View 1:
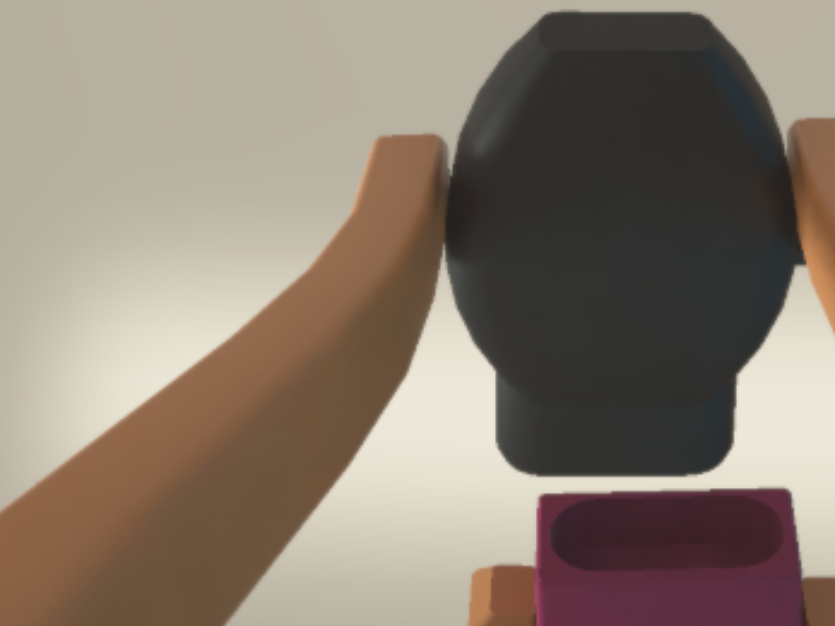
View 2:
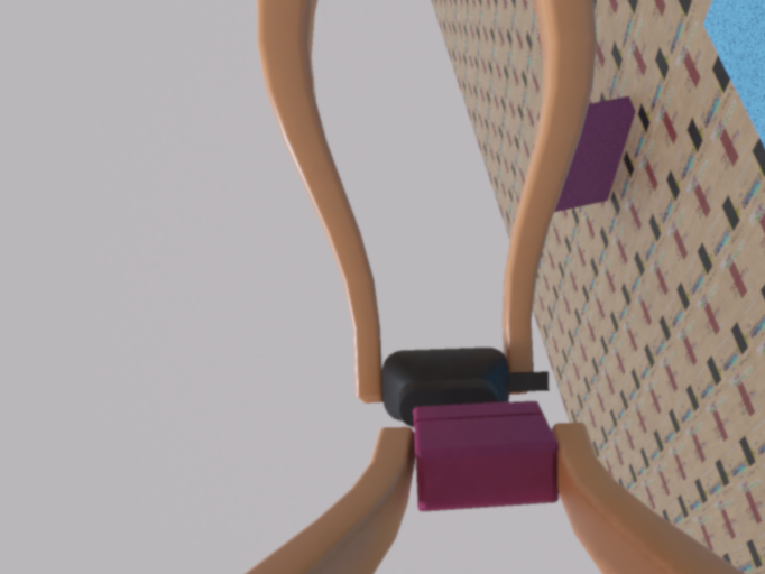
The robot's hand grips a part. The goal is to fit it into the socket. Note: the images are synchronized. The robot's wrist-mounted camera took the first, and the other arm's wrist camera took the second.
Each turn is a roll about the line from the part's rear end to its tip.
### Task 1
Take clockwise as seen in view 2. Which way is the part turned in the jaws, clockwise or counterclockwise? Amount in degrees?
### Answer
0 degrees

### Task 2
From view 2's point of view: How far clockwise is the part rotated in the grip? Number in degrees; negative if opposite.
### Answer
0
